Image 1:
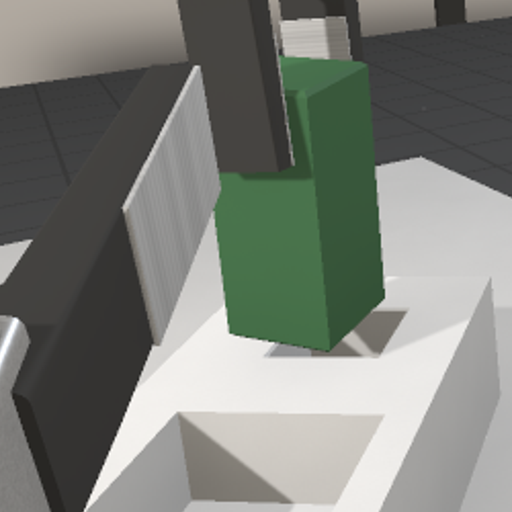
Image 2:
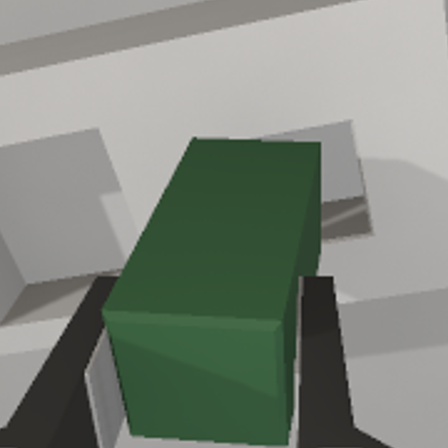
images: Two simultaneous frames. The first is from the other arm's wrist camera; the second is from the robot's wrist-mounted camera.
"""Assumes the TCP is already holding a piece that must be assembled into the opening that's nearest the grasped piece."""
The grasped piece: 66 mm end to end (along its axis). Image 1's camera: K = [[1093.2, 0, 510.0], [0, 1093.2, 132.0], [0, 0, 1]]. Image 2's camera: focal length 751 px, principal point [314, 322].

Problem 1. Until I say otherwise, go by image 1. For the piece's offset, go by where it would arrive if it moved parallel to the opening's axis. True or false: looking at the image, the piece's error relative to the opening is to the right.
False
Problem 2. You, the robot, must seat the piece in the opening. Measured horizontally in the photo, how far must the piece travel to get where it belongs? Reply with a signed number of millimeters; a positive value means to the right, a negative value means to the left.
+7.2 mm
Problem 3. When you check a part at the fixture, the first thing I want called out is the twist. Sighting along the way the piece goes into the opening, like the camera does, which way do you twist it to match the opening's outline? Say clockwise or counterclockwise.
counterclockwise
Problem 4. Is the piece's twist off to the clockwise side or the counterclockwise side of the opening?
clockwise
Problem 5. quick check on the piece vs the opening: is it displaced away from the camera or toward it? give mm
toward the camera, 6.6 mm
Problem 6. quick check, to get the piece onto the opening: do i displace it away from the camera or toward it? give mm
away from the camera, 6.6 mm
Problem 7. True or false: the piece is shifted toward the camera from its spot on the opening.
True
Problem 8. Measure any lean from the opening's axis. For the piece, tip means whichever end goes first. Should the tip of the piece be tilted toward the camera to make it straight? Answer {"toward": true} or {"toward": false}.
{"toward": true}
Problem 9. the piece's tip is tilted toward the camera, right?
no
